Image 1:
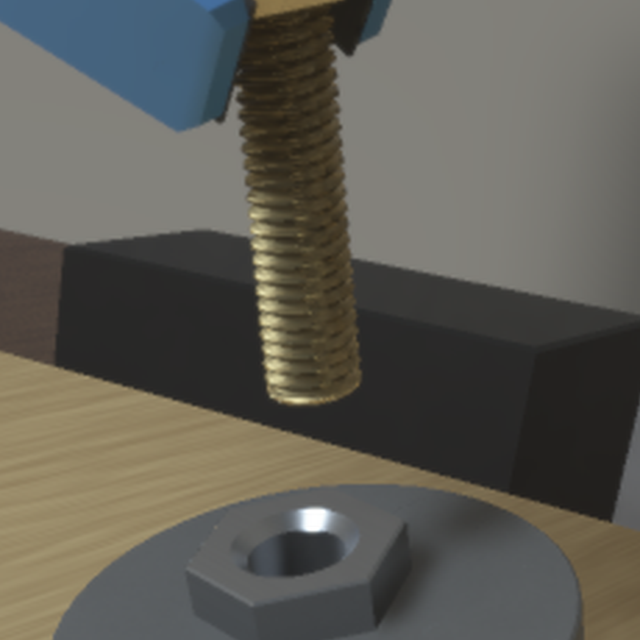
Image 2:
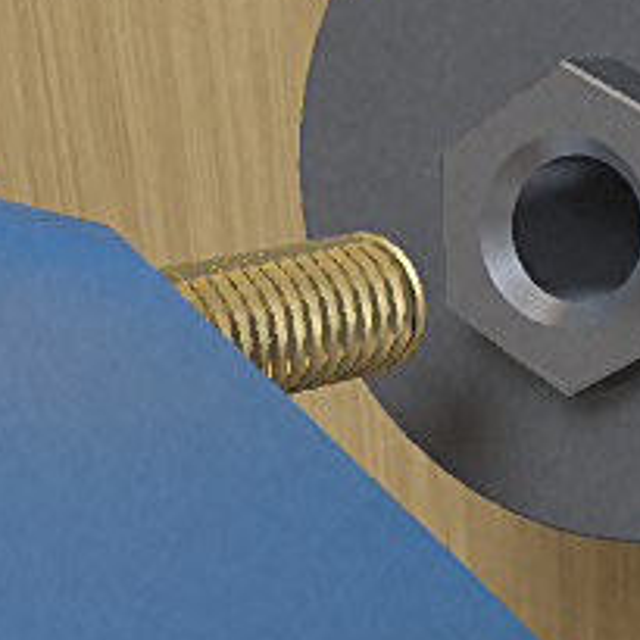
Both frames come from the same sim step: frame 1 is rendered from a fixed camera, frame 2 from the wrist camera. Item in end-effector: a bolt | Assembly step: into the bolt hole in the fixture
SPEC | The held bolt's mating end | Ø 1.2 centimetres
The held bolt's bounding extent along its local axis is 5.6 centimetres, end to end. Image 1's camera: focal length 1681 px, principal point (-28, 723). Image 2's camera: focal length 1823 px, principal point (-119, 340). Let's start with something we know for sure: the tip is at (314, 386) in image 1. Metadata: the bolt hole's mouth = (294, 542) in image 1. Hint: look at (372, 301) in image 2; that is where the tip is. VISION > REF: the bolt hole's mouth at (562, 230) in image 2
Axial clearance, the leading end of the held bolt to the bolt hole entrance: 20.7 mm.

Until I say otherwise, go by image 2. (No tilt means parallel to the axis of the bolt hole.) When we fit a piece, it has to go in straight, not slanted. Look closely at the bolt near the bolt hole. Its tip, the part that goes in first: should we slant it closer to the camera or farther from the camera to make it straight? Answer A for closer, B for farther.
B
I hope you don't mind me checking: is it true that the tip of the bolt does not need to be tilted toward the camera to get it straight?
Yes
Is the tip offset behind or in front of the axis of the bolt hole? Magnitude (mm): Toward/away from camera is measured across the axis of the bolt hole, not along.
4.6 mm behind
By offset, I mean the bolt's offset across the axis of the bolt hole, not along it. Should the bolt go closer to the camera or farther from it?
Closer
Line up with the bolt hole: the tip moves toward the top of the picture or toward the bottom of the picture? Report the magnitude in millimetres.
3.8 mm up
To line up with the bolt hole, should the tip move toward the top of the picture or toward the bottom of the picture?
Up
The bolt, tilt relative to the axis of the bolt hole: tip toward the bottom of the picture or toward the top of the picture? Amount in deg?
3° up
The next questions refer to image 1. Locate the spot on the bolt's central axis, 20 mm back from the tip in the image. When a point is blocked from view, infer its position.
(299, 232)
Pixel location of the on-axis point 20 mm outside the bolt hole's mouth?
(272, 407)
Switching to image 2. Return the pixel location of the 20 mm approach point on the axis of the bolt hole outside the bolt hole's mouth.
(415, 249)
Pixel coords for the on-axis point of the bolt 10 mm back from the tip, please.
(288, 319)
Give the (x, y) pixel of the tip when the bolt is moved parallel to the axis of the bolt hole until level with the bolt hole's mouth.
(523, 279)
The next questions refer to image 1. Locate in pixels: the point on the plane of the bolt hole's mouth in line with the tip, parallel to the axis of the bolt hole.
(334, 526)
